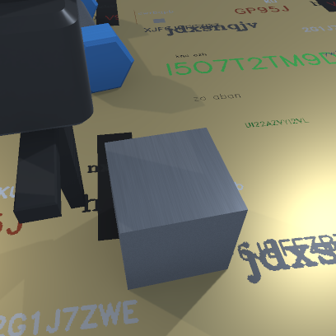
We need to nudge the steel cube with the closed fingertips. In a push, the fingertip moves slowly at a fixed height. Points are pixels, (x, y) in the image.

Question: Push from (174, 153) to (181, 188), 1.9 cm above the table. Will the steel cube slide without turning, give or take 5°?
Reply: No
